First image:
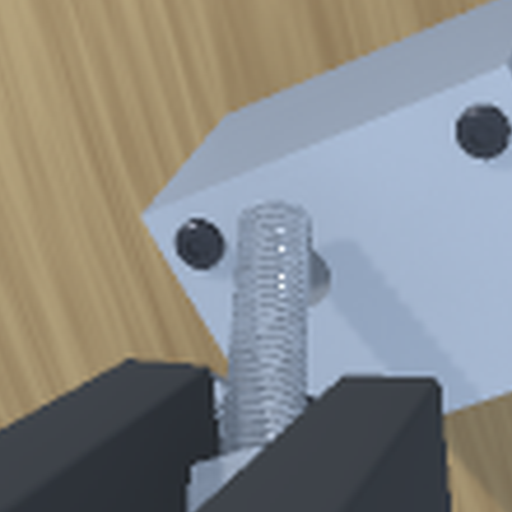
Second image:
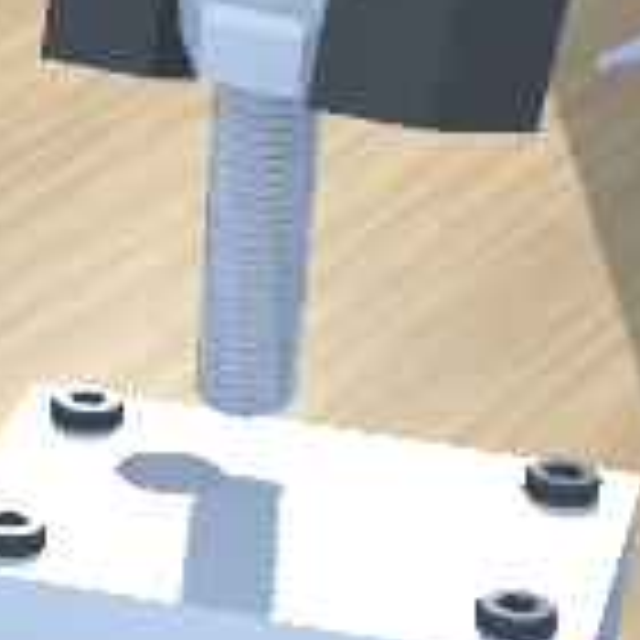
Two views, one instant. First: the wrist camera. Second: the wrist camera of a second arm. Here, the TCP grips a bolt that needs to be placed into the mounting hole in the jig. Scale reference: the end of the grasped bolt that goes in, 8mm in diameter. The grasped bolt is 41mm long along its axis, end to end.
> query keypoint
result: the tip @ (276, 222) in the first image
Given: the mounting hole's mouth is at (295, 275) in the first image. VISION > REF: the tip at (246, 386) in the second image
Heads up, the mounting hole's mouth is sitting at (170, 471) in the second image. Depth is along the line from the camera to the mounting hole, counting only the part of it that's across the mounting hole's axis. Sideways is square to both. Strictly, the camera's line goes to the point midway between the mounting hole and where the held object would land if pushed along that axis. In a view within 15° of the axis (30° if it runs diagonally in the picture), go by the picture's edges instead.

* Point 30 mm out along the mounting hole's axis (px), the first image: (213, 422)
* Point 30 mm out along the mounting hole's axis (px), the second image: (207, 99)
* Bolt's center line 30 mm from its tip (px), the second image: (268, 88)
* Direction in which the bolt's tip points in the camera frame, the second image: [0.10, 0.66, 0.74]
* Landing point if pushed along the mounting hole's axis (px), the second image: (240, 440)
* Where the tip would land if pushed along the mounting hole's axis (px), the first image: (288, 204)

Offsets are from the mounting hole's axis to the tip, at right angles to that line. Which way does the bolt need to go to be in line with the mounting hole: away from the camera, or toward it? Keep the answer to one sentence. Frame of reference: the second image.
It needs to go toward the camera.

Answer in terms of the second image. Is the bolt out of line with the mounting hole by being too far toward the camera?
No

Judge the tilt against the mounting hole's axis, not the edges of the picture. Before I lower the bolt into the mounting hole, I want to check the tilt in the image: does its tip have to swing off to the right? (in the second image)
No

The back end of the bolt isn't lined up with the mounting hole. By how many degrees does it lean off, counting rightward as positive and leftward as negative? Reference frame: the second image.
-2°

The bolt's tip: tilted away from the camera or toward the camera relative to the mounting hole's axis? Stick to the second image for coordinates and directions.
Away
